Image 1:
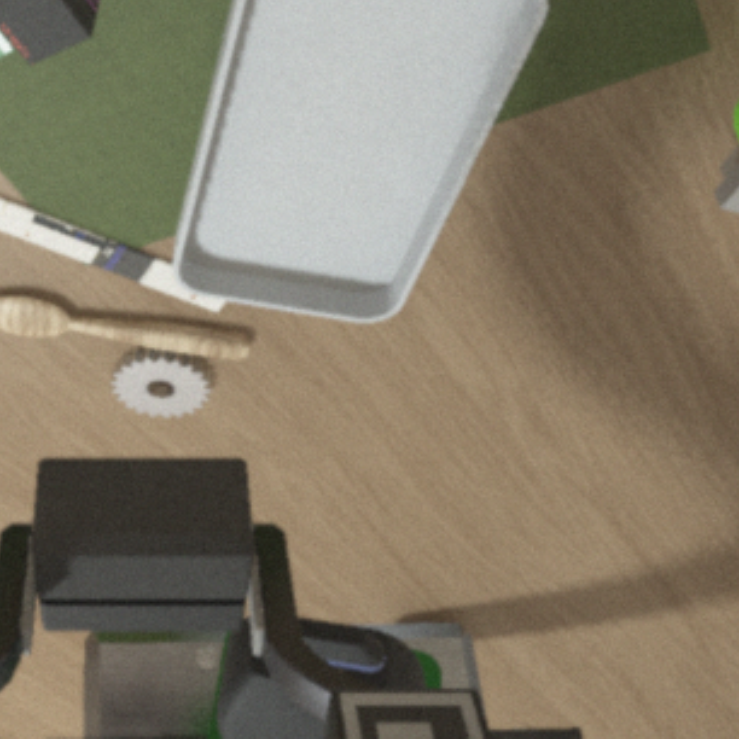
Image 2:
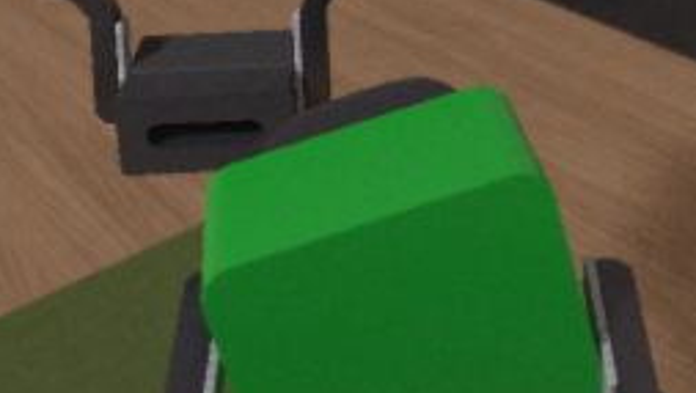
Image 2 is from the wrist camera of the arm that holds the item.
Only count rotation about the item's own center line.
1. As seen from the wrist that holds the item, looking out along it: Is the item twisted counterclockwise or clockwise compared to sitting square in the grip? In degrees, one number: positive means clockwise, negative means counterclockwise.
-14
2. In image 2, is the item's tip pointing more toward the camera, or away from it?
Away
